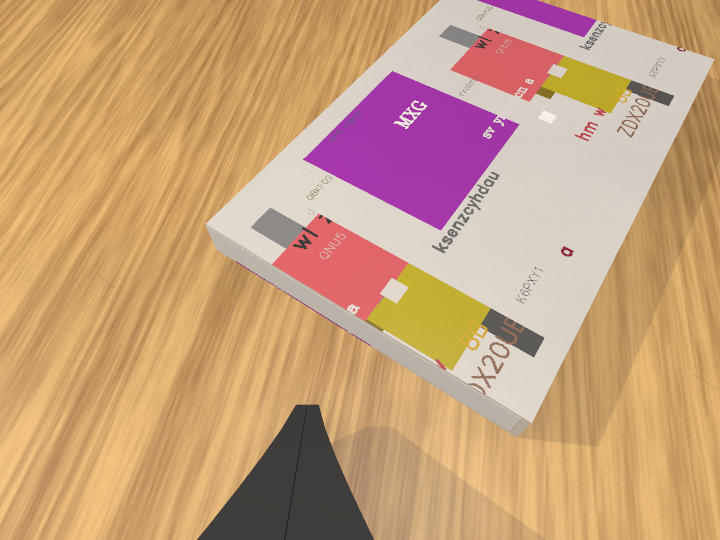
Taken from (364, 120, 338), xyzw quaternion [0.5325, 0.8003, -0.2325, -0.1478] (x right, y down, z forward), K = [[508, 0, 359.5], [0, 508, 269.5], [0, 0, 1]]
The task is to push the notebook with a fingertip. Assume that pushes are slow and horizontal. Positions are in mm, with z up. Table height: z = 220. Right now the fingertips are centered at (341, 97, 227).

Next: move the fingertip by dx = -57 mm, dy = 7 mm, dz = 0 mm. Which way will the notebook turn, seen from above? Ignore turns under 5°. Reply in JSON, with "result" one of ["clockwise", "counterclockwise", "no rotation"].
{"result": "no rotation"}
